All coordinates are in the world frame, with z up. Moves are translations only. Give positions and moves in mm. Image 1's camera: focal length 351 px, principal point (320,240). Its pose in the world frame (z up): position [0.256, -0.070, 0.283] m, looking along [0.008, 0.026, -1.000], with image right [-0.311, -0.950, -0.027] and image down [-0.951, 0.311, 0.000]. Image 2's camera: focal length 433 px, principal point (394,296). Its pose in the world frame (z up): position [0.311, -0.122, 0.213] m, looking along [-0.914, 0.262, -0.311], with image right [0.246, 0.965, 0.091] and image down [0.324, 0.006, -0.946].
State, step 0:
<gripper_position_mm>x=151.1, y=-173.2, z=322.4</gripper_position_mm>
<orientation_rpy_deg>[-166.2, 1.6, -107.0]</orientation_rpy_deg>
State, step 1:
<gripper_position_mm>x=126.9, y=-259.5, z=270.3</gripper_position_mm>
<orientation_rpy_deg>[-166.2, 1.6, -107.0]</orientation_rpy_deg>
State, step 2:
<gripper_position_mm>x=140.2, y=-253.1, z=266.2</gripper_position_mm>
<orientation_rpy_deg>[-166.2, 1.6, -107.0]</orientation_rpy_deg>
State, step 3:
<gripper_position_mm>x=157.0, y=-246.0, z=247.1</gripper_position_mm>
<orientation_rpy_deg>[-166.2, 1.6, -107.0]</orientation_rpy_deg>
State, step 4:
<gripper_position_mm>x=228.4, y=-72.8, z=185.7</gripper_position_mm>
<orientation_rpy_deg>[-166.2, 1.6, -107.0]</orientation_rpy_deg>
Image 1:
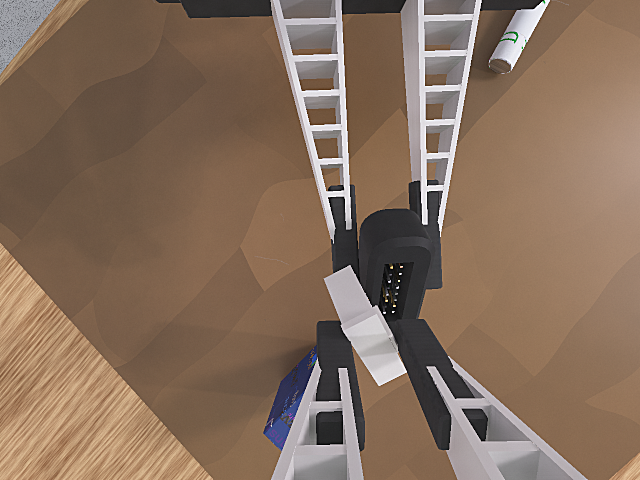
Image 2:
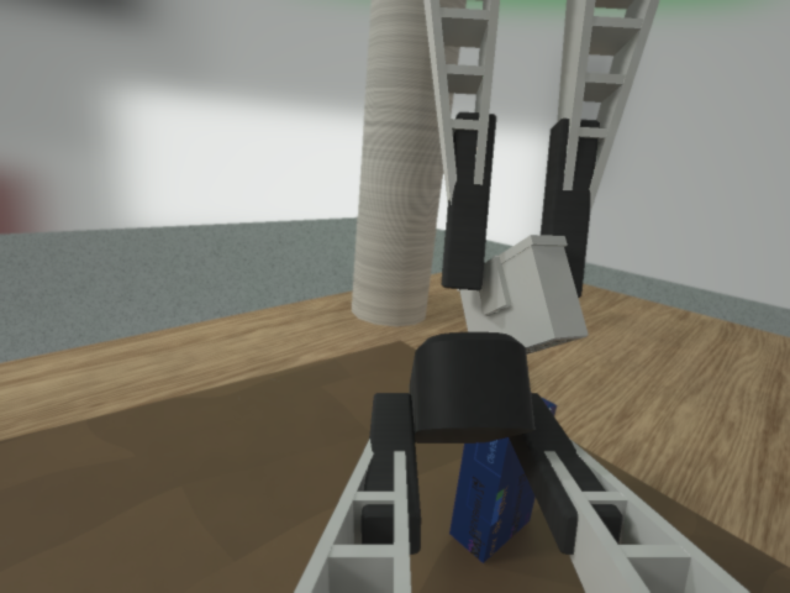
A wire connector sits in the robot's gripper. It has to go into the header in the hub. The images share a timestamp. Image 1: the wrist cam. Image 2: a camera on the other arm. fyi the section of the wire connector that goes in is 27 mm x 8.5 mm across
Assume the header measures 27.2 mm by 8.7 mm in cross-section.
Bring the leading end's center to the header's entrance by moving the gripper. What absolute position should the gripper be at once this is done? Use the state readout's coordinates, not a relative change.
x=225.5, y=-85.5, z=183.3

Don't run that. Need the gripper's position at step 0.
x=151.1, y=-173.2, z=322.4

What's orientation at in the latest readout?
[-166.2, 1.6, -107.0]
